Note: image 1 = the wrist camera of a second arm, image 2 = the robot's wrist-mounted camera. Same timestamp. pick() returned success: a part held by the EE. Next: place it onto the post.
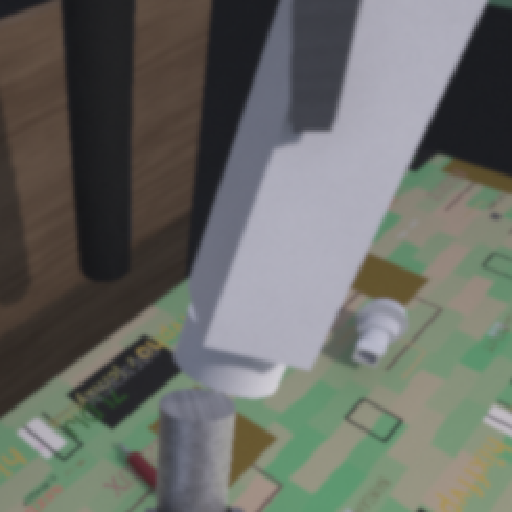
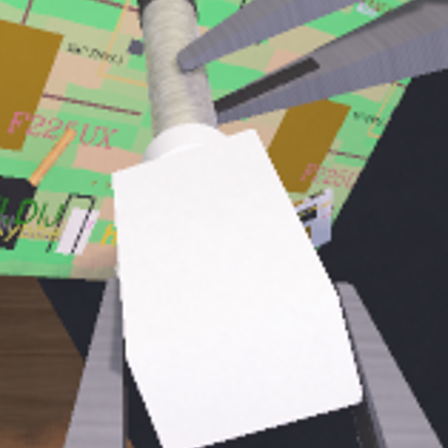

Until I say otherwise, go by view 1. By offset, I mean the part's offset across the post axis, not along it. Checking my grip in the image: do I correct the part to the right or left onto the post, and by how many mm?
Left, 4.9 mm
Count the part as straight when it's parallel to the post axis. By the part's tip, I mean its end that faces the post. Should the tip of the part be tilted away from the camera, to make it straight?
No
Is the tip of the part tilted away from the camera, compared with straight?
Yes
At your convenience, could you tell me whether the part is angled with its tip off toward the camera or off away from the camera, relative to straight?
Away
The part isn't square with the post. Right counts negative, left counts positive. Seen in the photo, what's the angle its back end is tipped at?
-15°
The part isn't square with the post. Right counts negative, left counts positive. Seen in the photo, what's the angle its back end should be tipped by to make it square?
15°
